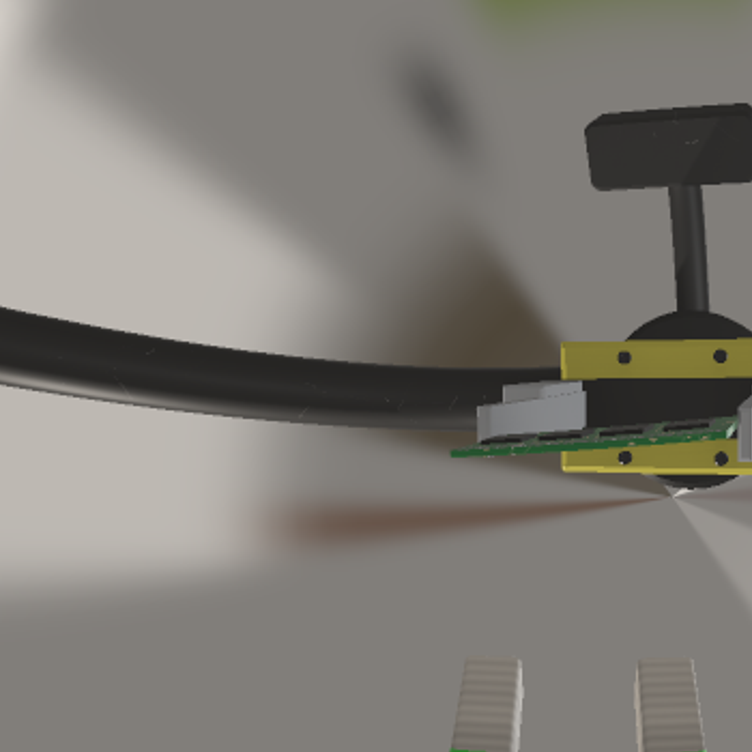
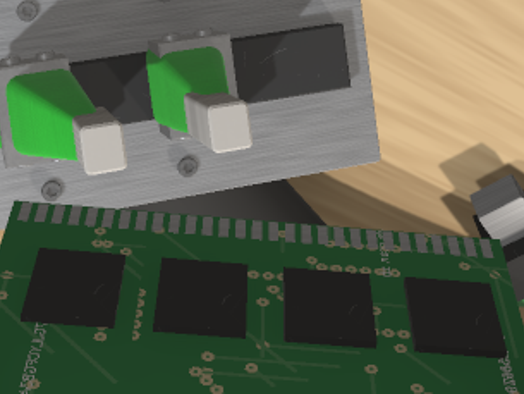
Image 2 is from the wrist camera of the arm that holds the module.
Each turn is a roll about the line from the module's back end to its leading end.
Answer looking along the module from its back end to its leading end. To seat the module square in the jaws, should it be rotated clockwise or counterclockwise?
Counterclockwise
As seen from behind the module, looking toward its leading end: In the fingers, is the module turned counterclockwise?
No
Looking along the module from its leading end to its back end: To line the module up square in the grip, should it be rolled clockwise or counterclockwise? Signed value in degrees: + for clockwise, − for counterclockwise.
5
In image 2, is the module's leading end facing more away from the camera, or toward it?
Away
